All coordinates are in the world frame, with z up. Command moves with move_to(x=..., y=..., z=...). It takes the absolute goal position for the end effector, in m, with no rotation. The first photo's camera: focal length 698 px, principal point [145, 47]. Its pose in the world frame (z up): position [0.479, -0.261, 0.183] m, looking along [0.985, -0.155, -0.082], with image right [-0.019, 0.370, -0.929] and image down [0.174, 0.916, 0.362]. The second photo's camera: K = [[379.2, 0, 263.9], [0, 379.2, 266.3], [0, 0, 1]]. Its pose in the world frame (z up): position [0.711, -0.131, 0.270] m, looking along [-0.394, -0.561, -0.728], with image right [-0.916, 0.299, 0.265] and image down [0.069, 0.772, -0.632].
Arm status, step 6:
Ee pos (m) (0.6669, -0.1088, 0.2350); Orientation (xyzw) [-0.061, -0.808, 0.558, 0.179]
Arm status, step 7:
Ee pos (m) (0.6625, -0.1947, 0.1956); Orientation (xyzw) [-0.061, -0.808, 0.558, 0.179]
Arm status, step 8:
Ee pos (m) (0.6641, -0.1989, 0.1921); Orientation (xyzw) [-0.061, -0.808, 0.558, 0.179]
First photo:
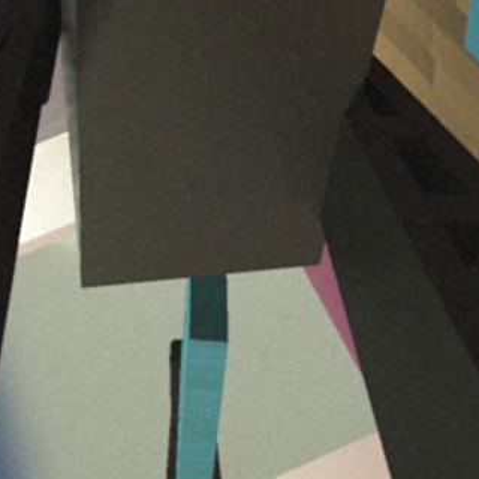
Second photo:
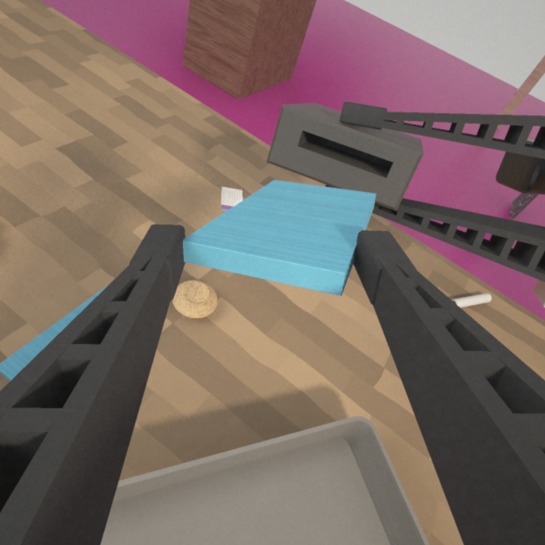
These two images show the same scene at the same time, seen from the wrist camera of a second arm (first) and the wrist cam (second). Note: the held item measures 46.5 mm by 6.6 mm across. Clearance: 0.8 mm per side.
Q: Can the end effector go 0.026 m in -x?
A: move_to(x=0.6381, y=-0.1989, z=0.1921)
